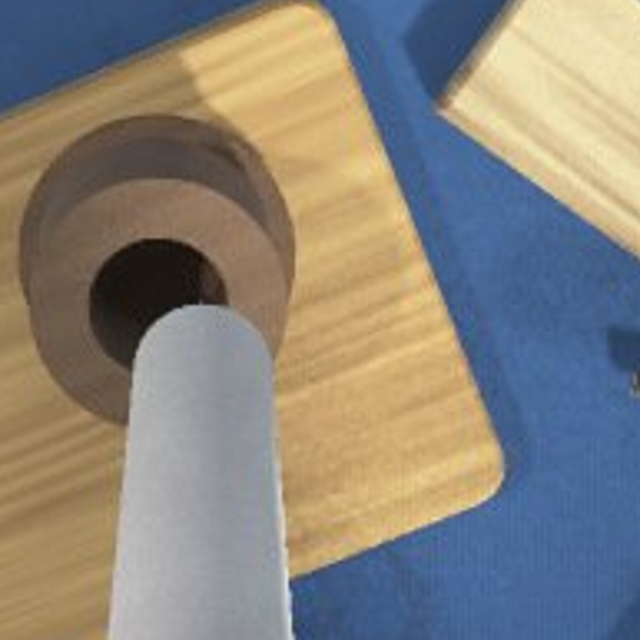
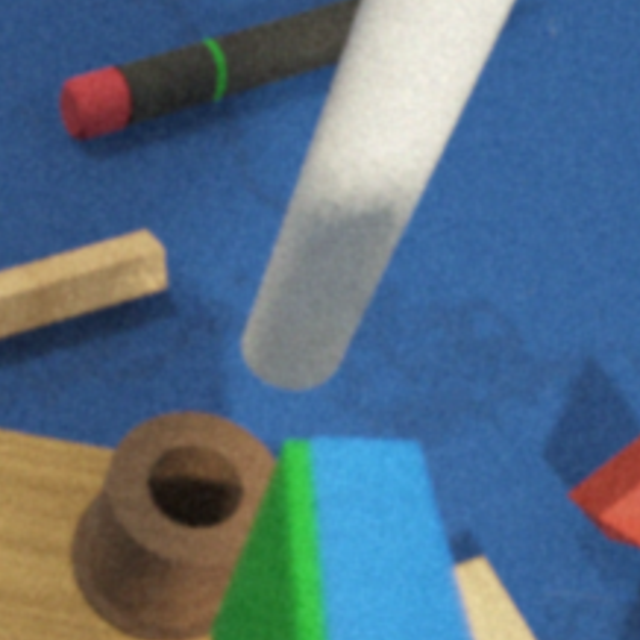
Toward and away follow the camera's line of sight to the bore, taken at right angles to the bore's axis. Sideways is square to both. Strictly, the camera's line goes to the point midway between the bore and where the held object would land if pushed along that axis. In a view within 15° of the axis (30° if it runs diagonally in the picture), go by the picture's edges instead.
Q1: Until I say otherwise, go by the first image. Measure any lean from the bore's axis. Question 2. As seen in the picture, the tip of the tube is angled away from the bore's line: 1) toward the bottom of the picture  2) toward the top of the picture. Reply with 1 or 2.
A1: 2

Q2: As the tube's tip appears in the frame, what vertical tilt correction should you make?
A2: Tip tilted down

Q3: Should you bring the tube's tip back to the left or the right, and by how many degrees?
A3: The left, 2°

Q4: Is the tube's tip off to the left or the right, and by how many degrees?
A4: The right, 2°

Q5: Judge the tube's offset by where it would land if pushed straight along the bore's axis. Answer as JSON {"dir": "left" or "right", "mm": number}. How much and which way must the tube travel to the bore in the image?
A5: {"dir": "left", "mm": 3.4}

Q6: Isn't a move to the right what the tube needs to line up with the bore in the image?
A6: No

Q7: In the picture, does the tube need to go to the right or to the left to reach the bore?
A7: It needs to go to the left.

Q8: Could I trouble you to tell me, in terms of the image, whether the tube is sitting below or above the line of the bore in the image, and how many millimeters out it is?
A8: Above, 2.6 mm
